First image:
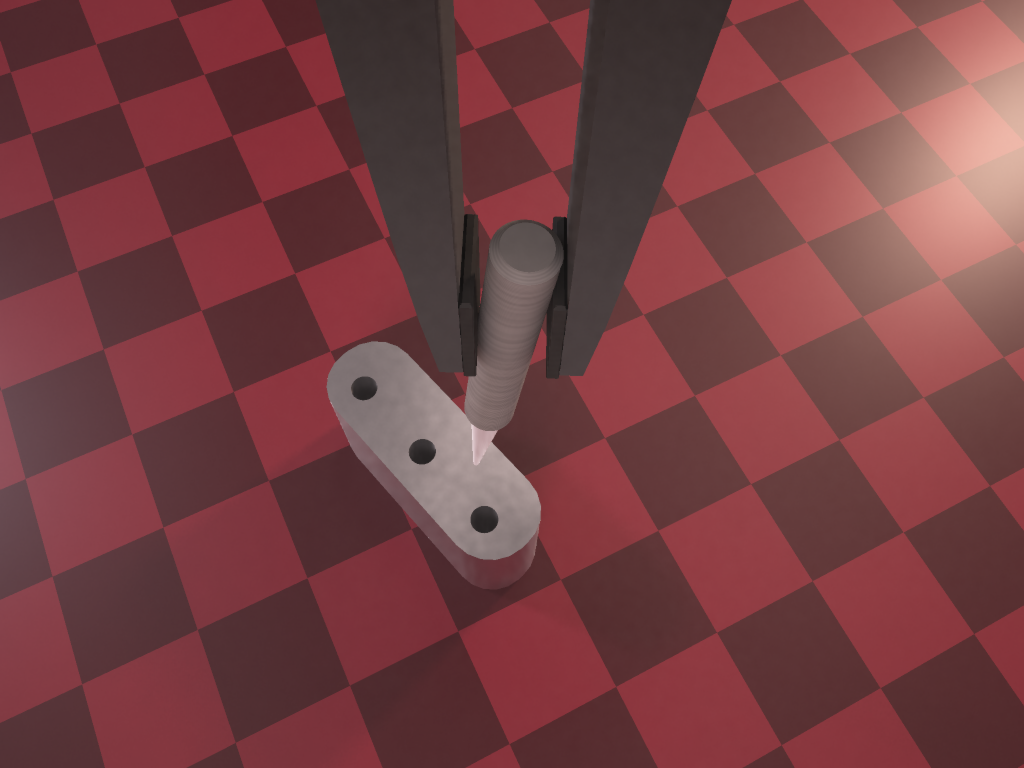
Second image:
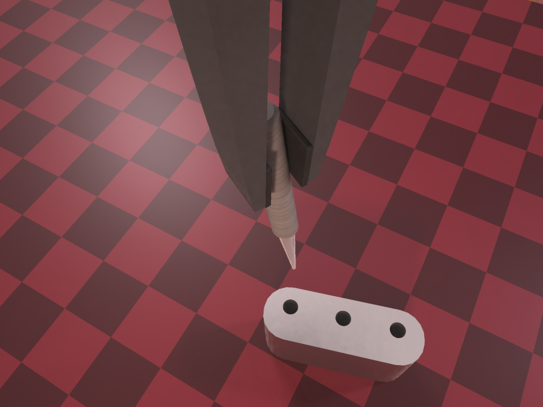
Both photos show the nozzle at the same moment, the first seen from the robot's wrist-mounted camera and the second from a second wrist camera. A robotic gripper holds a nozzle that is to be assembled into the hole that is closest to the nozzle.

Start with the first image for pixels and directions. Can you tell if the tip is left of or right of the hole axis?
Left
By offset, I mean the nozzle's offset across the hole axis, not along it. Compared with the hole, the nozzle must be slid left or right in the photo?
Right
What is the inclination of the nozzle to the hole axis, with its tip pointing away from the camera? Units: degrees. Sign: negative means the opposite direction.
3
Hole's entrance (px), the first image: (484, 519)
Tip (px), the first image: (476, 462)
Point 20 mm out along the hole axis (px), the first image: (482, 494)
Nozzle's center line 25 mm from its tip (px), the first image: (486, 420)
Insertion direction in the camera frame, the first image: [-0.01, 0.41, 0.91]
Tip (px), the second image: (294, 267)
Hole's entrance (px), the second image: (290, 306)
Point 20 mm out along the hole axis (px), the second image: (291, 290)
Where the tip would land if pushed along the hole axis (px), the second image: (292, 305)
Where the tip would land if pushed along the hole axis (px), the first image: (480, 519)
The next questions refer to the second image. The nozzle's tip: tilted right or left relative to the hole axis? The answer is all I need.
Right
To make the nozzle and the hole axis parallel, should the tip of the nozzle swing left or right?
Left
